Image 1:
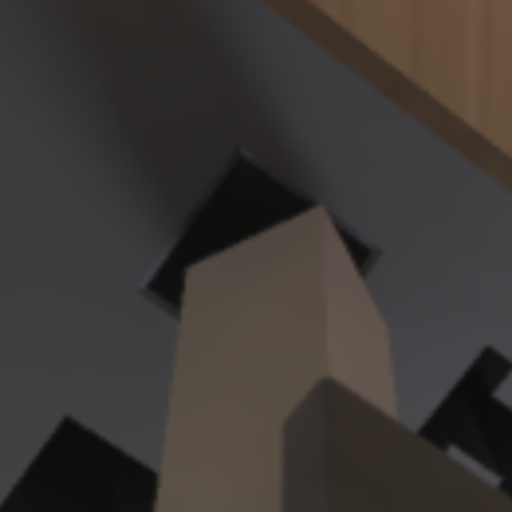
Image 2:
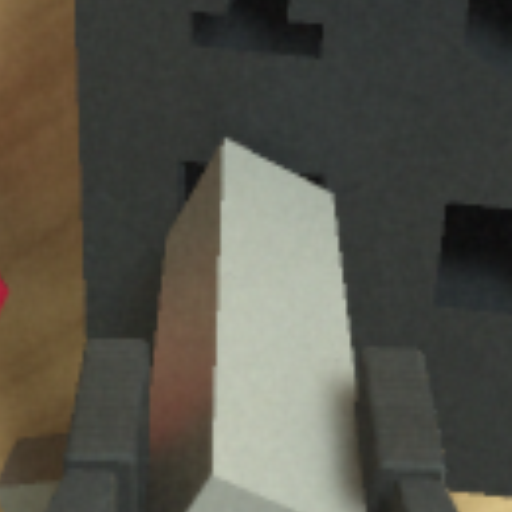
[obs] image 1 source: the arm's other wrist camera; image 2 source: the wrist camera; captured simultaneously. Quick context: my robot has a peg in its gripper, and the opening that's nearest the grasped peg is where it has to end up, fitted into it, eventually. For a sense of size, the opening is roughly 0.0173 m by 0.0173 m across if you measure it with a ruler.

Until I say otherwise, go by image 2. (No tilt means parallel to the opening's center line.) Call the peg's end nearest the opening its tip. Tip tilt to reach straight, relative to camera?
4° toward the camera.

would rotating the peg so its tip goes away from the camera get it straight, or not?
no
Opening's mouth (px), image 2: (248, 234)
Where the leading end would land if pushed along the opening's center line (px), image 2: (251, 208)
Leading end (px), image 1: (288, 299)
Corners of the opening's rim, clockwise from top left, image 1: (241, 155), (374, 252), (277, 379), (144, 288)
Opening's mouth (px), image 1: (259, 270)
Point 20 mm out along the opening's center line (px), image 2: (223, 311)
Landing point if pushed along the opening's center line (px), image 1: (287, 293)
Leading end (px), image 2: (249, 215)
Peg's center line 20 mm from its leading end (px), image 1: (288, 387)

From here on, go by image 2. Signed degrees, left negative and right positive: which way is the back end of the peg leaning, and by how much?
+8°

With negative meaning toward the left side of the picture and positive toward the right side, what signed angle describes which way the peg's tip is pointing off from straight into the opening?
-8°

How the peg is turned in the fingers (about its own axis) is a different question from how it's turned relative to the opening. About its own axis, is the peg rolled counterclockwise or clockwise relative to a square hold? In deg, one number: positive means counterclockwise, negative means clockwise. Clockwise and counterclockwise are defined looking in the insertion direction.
-26
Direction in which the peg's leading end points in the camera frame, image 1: [-0.04, -0.54, 0.84]

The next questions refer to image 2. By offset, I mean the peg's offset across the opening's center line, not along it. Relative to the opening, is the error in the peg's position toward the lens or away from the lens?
Toward the lens

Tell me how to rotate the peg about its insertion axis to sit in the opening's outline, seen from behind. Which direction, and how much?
Counterclockwise, 26 degrees

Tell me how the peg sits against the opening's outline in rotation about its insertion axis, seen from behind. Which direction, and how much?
Clockwise, 26 degrees
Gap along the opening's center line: 2.2 mm
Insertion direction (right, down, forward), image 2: [0.11, -0.55, 0.82]
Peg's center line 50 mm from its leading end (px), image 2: (249, 435)
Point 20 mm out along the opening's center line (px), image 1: (269, 328)
